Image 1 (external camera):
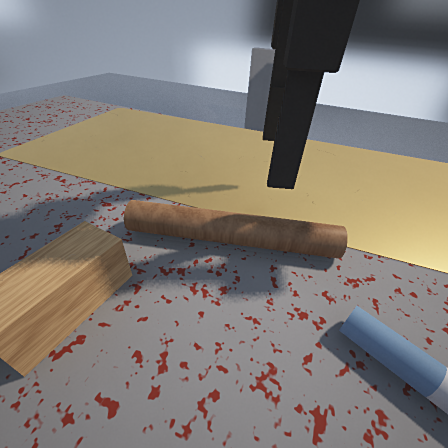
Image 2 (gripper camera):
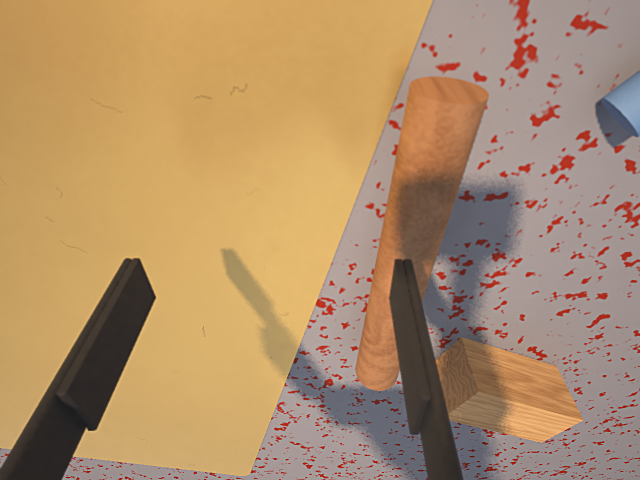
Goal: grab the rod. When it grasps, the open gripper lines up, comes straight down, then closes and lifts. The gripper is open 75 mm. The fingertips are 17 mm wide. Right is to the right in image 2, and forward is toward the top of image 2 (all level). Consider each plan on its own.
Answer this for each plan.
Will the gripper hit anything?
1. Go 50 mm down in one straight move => Yes.
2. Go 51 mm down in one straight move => Yes.
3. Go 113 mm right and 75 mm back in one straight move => No.
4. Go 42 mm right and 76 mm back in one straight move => No.
